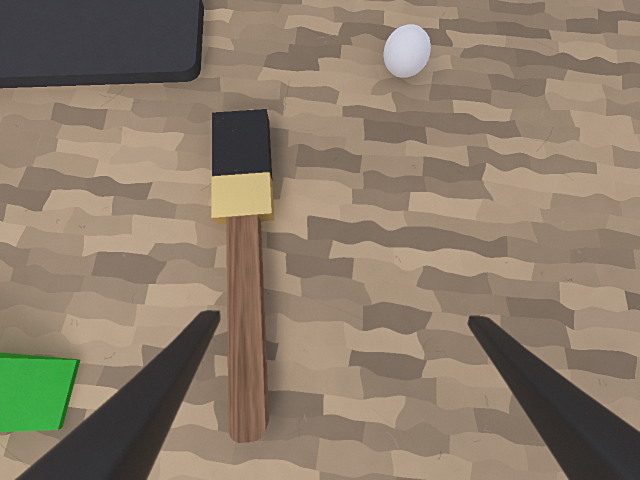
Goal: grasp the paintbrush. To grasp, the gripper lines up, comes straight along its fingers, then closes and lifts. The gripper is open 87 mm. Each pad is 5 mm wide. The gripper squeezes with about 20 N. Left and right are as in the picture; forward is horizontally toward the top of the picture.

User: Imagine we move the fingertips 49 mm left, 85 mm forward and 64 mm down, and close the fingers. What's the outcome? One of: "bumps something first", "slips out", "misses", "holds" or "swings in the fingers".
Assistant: holds
